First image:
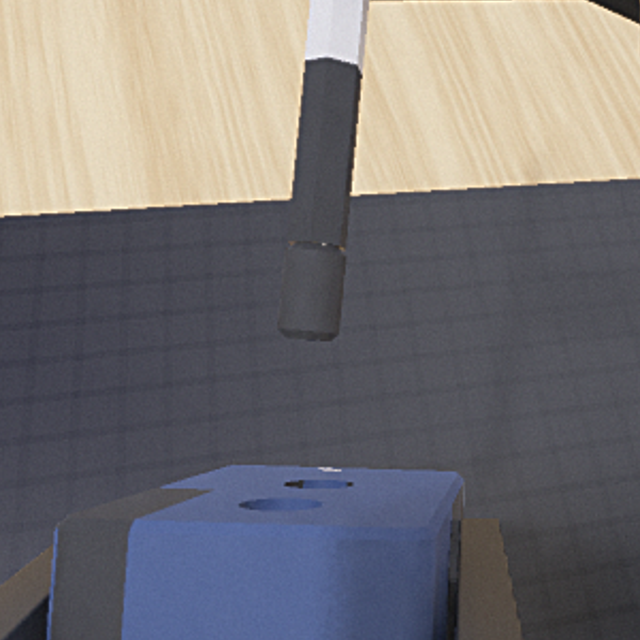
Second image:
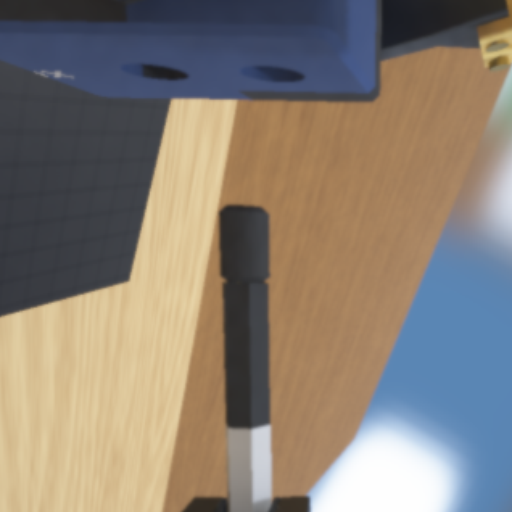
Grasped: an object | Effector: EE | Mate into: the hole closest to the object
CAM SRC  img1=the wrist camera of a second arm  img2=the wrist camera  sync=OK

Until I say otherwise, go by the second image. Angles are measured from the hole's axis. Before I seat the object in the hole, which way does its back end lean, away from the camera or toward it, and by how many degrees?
Toward the camera, by 2.7 degrees.
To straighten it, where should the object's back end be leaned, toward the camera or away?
It should be leaned away from the camera.
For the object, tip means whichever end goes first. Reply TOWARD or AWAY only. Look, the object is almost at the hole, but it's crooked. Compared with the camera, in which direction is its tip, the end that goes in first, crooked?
AWAY
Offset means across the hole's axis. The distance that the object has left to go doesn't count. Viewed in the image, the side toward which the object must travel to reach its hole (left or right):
Right
